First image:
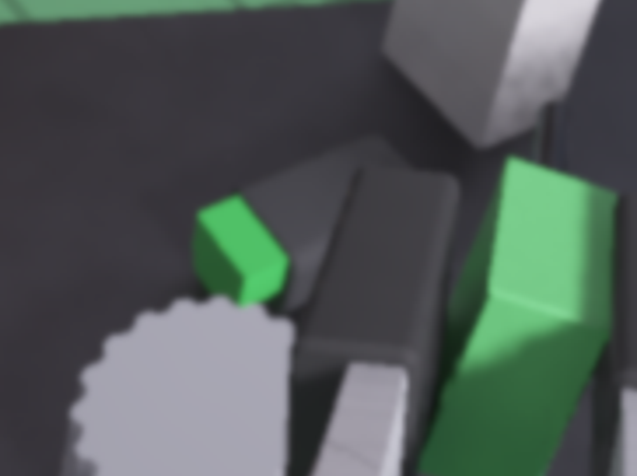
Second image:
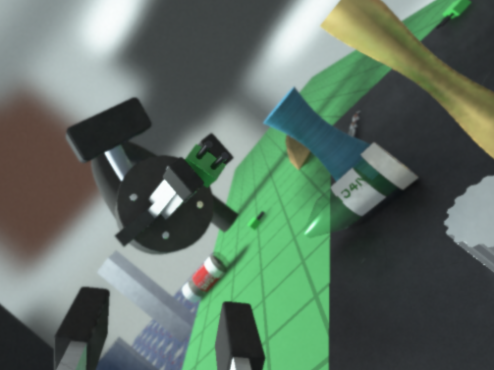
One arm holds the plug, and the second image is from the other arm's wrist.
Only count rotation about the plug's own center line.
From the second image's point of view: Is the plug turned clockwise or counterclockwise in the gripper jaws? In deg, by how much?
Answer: Counterclockwise, 14°

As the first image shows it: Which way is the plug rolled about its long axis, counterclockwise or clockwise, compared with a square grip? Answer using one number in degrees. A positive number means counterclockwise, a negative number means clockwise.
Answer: -14

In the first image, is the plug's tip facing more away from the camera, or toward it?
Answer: Away
